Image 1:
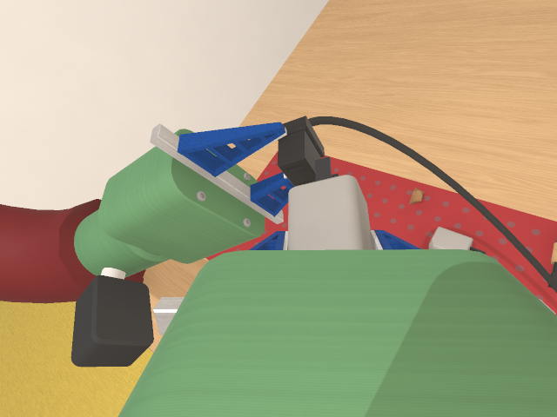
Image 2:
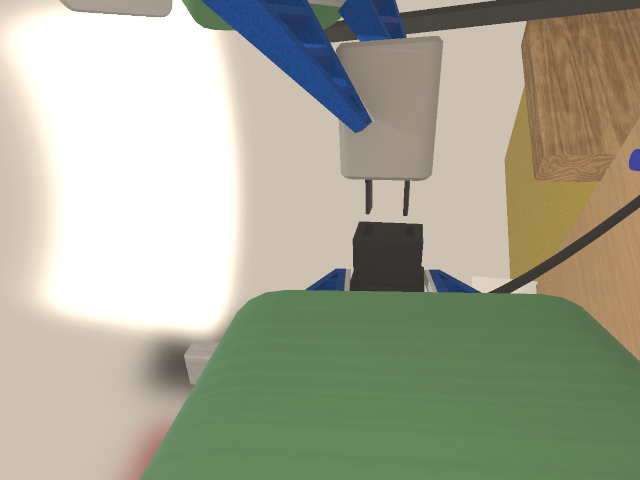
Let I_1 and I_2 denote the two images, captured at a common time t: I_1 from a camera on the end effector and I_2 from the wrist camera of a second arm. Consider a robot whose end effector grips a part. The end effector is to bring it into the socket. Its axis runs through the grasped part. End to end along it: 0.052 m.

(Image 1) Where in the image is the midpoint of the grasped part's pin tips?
(327, 167)

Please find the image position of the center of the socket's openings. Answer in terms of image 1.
(300, 175)

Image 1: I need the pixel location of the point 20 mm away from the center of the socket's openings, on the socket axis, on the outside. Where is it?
(300, 213)

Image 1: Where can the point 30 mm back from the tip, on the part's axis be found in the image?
(330, 228)

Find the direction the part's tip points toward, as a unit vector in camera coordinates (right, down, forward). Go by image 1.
[0.03, -0.87, 0.48]

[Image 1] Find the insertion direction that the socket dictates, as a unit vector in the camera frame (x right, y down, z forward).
[0.03, -0.87, 0.48]

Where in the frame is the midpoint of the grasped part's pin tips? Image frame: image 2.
(387, 212)

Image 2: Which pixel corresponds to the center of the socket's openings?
(388, 230)

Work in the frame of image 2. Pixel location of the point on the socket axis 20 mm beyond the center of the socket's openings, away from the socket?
(390, 168)

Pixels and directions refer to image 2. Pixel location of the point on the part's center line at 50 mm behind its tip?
(391, 47)

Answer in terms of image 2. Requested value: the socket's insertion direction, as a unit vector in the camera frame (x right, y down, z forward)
[0.06, 0.88, 0.47]

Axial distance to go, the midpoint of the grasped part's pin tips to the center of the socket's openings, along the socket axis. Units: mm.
0.7 mm

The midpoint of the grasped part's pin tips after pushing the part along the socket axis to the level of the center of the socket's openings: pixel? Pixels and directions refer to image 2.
(387, 214)

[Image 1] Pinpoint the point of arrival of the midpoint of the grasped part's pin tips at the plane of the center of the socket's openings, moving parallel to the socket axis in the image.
(327, 165)

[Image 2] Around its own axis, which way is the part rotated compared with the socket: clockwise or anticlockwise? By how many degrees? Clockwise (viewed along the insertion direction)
Clockwise, 1.9°

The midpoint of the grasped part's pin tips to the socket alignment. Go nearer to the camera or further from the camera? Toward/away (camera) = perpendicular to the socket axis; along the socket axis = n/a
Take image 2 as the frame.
Nearer

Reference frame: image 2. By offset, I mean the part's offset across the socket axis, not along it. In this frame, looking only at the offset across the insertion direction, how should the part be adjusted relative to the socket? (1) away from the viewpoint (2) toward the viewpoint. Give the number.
2

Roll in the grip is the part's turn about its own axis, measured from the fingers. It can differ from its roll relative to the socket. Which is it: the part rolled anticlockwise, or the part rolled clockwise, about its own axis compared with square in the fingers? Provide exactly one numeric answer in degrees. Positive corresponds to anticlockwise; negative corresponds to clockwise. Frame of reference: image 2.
20.5
